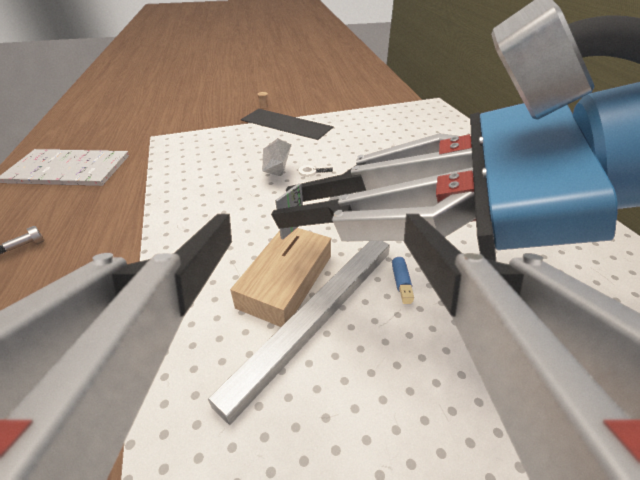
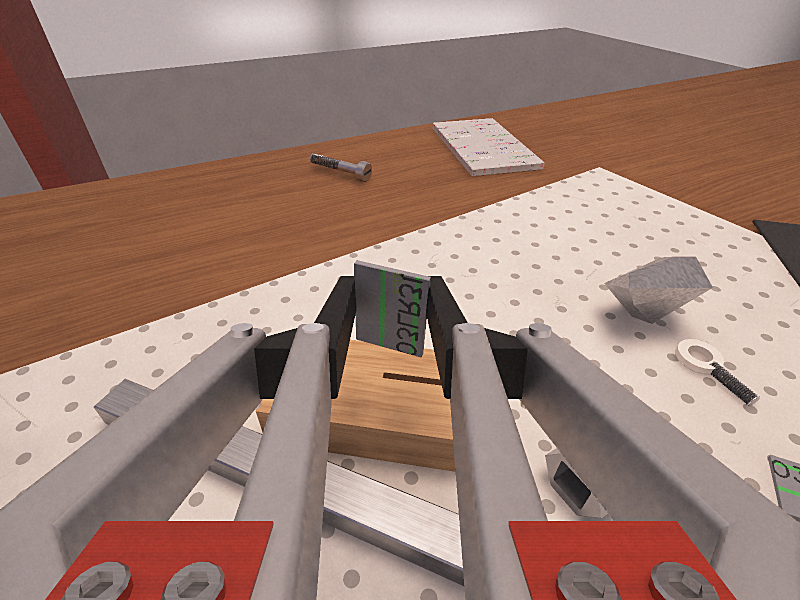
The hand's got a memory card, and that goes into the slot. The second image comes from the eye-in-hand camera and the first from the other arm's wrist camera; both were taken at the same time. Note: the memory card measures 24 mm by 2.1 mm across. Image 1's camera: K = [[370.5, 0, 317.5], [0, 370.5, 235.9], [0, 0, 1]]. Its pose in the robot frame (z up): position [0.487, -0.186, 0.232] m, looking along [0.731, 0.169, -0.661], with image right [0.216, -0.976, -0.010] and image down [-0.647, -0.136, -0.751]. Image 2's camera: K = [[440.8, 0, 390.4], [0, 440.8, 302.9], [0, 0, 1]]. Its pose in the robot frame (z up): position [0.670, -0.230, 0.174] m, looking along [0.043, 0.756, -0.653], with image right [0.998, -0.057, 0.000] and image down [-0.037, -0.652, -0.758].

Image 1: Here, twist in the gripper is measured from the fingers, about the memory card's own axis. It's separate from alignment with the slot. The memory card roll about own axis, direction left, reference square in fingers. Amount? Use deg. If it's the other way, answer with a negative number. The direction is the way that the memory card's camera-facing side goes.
20
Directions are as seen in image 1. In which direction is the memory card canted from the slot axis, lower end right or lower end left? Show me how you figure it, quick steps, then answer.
Lower end at [292, 230]
30 mm back along its center line: [288, 194]
If it were straight, that would be at [290, 195]
The difference has a component of 1.6 px left
At about 1.54 px/mm, that's 1.6 / 1.54 = 1.0 mm
Its rear end leans asin(1.0 / 30) = 2° that way, so its lower end points right
=> Right
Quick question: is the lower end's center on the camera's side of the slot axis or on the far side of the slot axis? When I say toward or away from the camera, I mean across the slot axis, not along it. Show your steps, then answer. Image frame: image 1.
Image 1: lower end at [292, 230], slot at [290, 245]
Image 2: lower end at [389, 346], slot at [414, 379]
Let g be the gap along the axis, d the offset away from image 1's camera, and s the offset to the right in image 1
s ≈ 2.4 mm
In image 1 it looks 10.7 mm out along the axis: 0.74 g + 0.68 d = 10.7
In image 2 it looks -9.2 mm across the axis (right is positive): 0.9 d + 0.44 s = -9.2
Solving: g = 24.9 mm, d = -11.4 mm
=> Camera's side
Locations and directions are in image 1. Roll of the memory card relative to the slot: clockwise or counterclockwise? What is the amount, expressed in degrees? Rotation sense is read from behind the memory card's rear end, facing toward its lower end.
Clockwise, 11 degrees
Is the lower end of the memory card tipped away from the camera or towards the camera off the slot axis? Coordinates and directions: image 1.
Towards
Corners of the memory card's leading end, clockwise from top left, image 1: [280, 239], [302, 221], [304, 222], [283, 240]
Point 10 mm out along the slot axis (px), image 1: [290, 236]
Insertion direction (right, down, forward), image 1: [0.01, 0.75, 0.66]
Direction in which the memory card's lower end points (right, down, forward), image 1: [0.05, 0.77, 0.63]
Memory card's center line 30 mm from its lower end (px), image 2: [391, 275]
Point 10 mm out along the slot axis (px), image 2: [415, 362]
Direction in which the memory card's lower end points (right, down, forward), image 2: [-0.03, 0.79, 0.62]
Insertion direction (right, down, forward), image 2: [0.00, 0.76, 0.65]
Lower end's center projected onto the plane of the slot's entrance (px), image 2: [389, 392]
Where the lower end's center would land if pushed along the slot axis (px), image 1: [294, 255]
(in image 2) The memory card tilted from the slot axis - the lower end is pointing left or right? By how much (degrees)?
Left, 1 degree
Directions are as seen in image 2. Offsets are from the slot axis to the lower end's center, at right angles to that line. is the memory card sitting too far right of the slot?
no
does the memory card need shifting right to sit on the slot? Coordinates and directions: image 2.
yes
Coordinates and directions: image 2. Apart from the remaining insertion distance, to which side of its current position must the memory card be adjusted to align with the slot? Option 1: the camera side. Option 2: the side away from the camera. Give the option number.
2
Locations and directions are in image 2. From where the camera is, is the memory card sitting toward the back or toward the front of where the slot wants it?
front
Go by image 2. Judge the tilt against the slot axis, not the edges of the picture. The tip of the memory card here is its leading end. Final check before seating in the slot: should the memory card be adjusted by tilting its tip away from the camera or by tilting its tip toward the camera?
It should be adjusted by tilting its tip 3° away from the camera.
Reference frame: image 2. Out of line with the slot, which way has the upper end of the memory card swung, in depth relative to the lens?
Away from the lens
